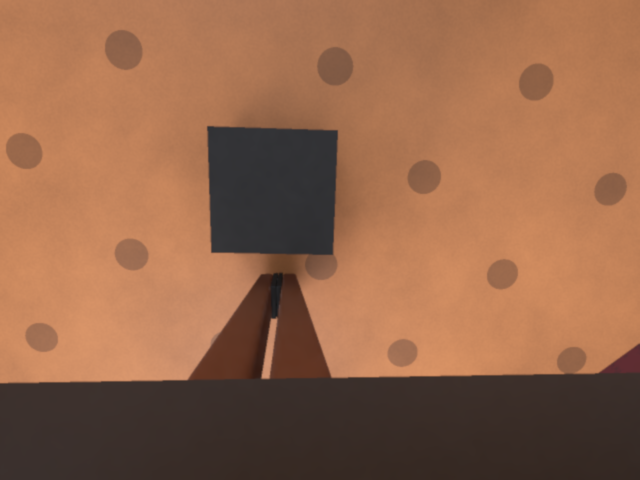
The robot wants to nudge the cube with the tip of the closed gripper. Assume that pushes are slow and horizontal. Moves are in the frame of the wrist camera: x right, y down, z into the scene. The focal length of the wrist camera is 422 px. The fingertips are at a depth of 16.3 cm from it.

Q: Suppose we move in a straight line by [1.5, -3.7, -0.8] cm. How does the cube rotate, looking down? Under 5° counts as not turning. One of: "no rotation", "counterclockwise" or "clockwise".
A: counterclockwise

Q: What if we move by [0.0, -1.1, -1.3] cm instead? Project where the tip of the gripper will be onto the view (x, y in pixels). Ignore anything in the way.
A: [274, 262]

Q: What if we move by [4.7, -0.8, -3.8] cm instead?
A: [424, 276]

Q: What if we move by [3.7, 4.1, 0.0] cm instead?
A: [373, 394]
